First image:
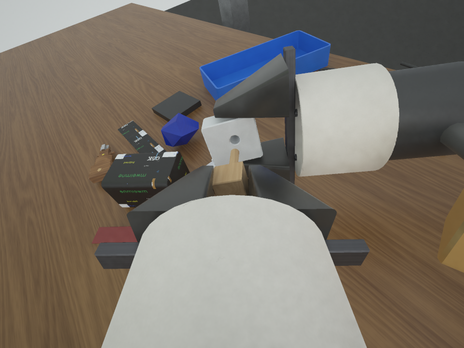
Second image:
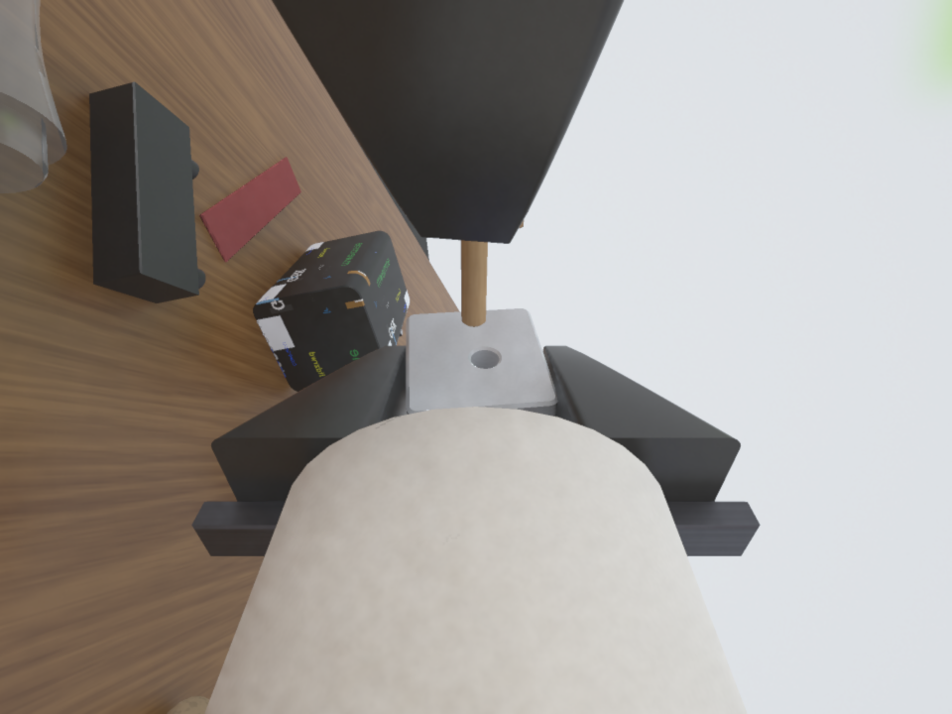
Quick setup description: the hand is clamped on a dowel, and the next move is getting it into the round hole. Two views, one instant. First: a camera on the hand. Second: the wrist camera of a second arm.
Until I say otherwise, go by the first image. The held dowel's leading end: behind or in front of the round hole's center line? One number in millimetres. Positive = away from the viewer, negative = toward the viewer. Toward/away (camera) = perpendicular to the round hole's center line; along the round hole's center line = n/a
2.9
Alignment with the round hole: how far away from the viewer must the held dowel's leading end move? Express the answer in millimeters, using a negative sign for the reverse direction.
-2.9
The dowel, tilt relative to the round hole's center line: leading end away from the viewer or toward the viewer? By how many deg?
Toward, 1 deg
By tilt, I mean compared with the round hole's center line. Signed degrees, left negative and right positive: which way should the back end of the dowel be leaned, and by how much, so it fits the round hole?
+5°
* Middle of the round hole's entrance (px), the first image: (234, 140)
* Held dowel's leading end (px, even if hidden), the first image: (235, 151)
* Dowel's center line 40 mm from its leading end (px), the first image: (230, 192)
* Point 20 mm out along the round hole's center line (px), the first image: (235, 155)
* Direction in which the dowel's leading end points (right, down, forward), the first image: [0.07, -0.61, 0.79]
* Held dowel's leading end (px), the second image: (473, 321)
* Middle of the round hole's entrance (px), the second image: (485, 357)
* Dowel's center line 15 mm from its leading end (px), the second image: (474, 261)
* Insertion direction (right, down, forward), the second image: [-0.01, 0.75, 0.66]
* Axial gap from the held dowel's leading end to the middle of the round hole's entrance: 10.4 mm
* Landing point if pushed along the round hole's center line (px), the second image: (473, 355)
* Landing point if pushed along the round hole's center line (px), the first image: (234, 143)
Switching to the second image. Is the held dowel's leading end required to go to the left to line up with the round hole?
No
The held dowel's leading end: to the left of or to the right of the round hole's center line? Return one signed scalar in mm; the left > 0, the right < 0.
2.8
